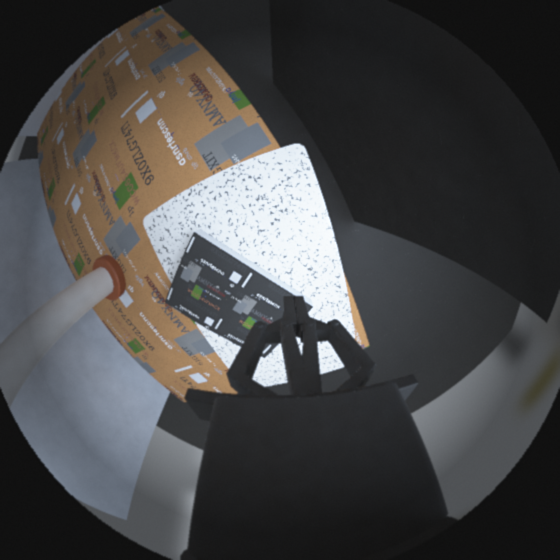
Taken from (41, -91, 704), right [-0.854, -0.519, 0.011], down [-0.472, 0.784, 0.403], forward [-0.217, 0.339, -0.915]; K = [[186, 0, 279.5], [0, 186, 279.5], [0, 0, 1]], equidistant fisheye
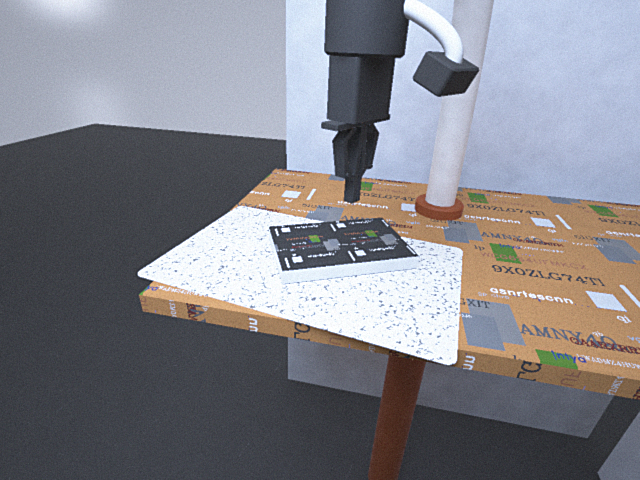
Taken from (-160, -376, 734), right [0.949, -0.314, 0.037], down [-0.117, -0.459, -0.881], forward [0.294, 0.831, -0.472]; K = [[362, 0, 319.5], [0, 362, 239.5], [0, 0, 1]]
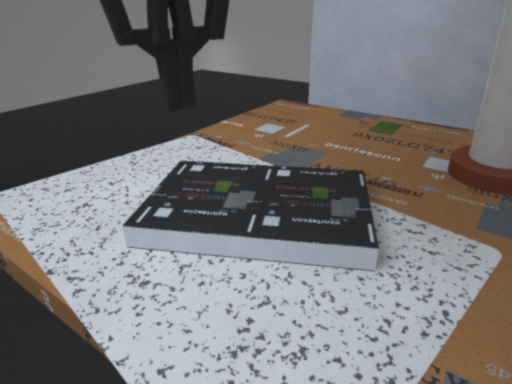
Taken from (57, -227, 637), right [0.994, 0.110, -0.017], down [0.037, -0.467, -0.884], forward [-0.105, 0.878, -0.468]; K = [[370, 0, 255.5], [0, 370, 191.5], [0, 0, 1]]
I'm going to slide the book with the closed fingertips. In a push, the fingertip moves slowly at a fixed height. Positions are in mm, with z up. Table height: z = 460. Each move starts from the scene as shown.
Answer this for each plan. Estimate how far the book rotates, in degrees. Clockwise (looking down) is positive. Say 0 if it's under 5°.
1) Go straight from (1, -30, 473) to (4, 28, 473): 7
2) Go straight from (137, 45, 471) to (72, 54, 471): 0
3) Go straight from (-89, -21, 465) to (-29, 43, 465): 23
